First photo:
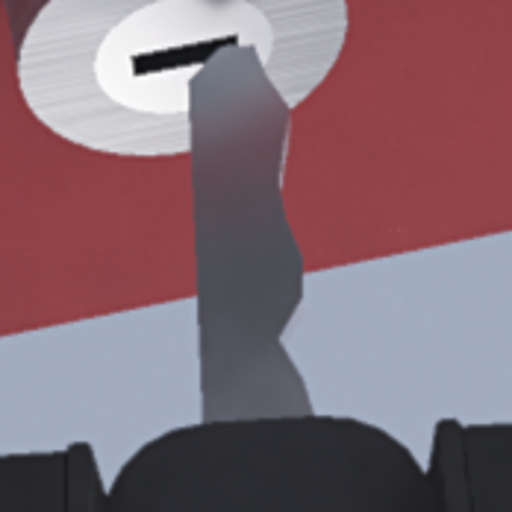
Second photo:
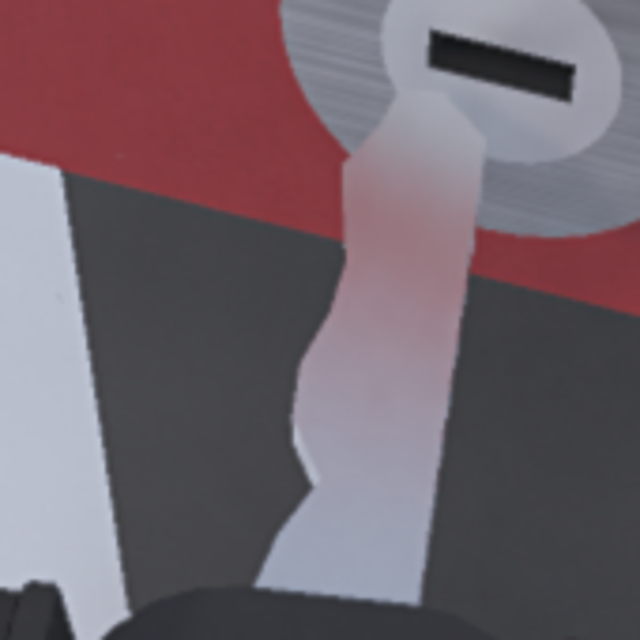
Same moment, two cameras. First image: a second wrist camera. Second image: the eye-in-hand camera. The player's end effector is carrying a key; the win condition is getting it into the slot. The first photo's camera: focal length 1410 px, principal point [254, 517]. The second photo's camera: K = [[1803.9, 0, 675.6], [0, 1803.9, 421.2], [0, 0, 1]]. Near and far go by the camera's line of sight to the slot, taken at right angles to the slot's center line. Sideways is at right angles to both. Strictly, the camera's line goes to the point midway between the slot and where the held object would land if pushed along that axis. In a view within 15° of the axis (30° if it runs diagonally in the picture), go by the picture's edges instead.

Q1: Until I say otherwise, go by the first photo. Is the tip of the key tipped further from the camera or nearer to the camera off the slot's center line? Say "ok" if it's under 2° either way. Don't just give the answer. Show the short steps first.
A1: If it were straight, the key would be seen about 54° from end-on
It's seen about 47° from end-on
Its rear end leans 54 - 47 = 7° nearer to the camera, so its tip points further from the camera
=> further
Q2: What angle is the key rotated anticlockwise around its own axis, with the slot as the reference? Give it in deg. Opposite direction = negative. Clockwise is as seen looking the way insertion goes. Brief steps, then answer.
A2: Across its tip, its midline runs from [223, 57] to [254, 54]
Matched to the slot, that would run from [223, 57] to [254, 54]
So it's rolled about 0°
=> 0
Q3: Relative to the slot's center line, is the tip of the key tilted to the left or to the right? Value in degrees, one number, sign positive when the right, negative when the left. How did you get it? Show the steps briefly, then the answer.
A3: Tip at [239, 55]
30 mm back along its center line: [261, 406]
If it were straight, that would be at [334, 417]
The difference has a component of 67.8 px to the left
At about 15.04 px/mm, that's 67.8 / 15.04 = 4.5 mm
Its rear end leans asin(4.5 / 30) = 9° that way, so its tip points to the right
=> 9
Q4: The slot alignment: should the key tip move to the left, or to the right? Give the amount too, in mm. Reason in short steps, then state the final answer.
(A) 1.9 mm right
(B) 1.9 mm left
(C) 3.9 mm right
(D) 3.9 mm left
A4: Tip at [239, 55], slot at [185, 55]
Gap along the axis ≈ 2.4 mm
Pushed straight in, it lands at [232, 29]
Its miss has a component of 52.1 px to the right
Scale that way ≈ 13.26 px/mm
Offset = 52.1 / 13.26 = 3.9 mm
=> D
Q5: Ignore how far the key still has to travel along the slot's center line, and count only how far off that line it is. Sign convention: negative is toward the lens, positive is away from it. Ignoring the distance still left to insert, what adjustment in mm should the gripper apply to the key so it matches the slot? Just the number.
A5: 1.5
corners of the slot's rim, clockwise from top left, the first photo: [129, 54], [237, 33], [239, 56], [133, 77]
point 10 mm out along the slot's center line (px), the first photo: [212, 165]
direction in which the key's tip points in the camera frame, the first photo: [-0.05, -0.91, 0.42]
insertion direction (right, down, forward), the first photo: [-0.22, -0.92, 0.32]
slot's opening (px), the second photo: [501, 65]
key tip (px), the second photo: [421, 103]
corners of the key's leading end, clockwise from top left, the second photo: [400, 87], [443, 92], [442, 120], [400, 114]
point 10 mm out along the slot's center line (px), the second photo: [451, 183]
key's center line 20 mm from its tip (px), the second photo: [368, 399]
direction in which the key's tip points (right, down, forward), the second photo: [0.05, -0.83, 0.56]
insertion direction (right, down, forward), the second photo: [0.20, -0.74, 0.65]
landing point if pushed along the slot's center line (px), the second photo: [434, 76]
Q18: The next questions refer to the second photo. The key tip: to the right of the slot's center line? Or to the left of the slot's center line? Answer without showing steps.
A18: left
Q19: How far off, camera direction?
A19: 2.8 mm too far from the camera.
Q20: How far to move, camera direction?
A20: 2.8 mm toward the camera.
